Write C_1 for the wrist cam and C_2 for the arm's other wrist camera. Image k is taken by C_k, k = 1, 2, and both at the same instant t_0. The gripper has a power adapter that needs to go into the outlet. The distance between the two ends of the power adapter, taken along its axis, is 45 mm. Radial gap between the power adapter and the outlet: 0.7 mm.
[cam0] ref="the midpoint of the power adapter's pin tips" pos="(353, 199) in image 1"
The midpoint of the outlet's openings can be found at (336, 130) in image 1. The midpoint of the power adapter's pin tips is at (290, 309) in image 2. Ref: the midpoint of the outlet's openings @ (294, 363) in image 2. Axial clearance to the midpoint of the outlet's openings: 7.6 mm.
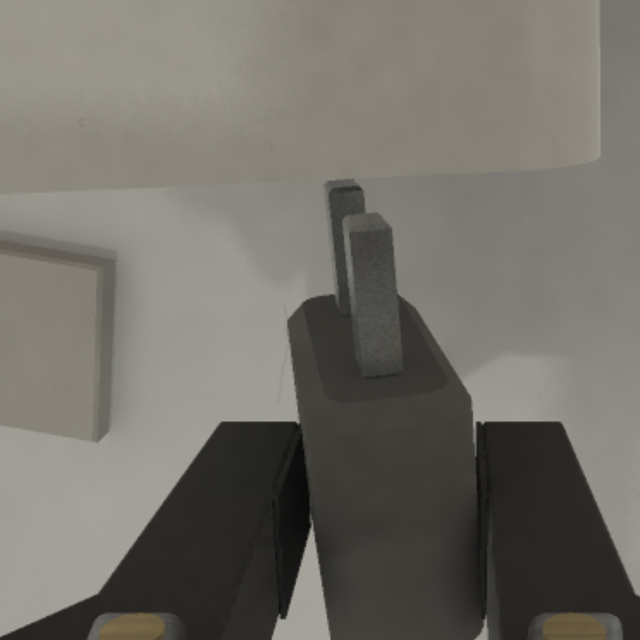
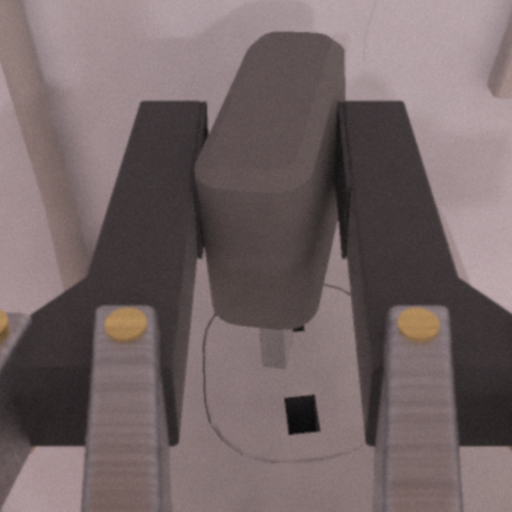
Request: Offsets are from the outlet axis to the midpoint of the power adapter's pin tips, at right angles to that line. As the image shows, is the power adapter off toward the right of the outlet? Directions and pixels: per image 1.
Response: Yes
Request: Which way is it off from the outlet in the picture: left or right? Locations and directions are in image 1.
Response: Right
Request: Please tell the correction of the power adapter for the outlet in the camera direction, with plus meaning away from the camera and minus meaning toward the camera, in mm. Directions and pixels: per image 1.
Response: -5.8 mm
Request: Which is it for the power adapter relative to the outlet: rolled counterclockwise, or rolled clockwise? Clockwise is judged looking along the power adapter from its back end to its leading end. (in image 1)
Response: Clockwise
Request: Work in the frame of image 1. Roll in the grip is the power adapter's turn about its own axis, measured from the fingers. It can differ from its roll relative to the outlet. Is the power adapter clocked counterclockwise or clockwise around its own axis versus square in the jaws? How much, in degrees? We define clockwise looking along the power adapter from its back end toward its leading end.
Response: Clockwise, 11°
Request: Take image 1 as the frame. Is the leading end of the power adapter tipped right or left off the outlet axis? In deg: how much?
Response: 0°
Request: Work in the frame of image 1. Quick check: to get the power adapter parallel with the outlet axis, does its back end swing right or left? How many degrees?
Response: 0°
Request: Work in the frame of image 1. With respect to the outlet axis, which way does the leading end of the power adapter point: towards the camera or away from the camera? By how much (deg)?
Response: Towards, 1°
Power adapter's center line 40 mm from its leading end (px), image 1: (384, 534)
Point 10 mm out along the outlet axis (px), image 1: (346, 233)
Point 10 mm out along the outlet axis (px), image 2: (292, 323)
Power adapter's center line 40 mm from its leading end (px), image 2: (277, 119)
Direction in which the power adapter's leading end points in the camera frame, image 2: [0.06, 0.82, 0.57]
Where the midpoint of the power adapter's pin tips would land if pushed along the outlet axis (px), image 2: (291, 338)
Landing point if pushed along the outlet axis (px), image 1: (346, 125)
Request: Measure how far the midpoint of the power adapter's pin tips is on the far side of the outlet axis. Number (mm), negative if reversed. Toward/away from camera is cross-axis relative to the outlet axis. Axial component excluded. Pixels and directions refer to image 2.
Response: +5.8
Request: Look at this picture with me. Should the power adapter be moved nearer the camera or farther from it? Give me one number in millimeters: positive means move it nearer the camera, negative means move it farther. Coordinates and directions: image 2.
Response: +5.8 mm
